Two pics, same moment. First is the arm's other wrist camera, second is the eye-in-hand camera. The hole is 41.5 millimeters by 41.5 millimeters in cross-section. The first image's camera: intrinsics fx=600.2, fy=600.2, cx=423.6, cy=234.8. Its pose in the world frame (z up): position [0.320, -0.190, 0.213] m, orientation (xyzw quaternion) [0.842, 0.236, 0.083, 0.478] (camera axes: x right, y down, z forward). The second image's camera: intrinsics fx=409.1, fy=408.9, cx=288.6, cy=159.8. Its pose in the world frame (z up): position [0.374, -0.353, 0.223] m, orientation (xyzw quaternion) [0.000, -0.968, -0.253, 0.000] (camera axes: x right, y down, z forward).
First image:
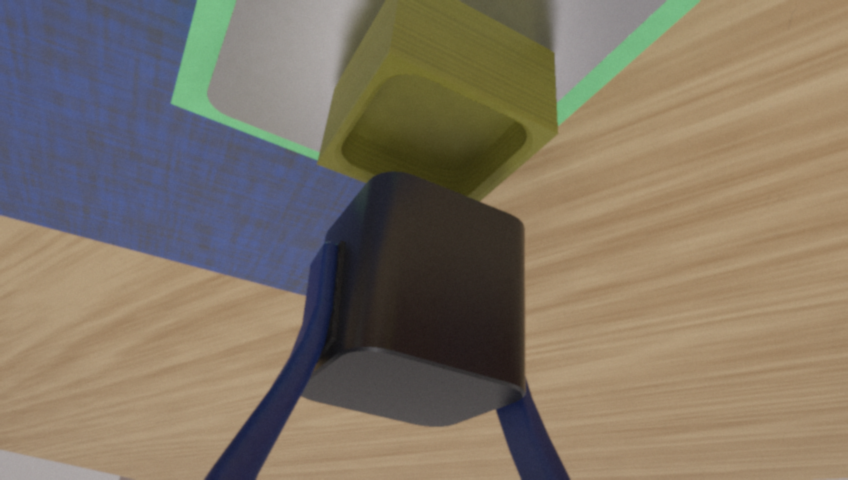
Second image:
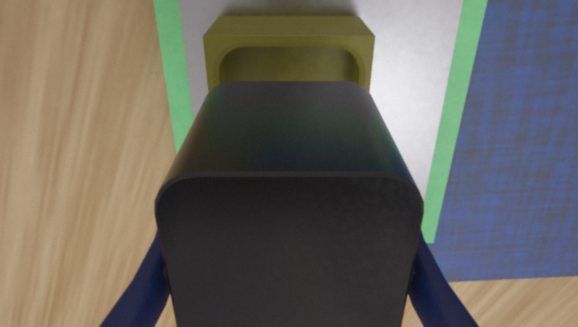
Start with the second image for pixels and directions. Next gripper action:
It's lined up and straight, so guide it straight in.
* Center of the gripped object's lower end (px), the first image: (421,232)
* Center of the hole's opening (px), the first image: (430,150)
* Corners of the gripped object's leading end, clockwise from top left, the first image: (384,163), (534,223), (449,284), (320,241)
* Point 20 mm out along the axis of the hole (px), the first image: (424,210)
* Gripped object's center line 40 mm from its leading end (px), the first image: (405,391)
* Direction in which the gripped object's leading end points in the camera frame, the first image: [0.09, -0.84, 0.53]
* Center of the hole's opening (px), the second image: (289,116)
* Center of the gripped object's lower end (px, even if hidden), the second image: (289,158)
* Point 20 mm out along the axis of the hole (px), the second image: (289,145)
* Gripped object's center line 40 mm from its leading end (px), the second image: (289,275)
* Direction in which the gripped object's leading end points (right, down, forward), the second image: [0.00, -0.49, 0.87]
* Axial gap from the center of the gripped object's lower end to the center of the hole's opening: 2.7 cm
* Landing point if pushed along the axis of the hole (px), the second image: (289,116)
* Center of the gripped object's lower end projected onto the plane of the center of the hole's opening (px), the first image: (430,150)
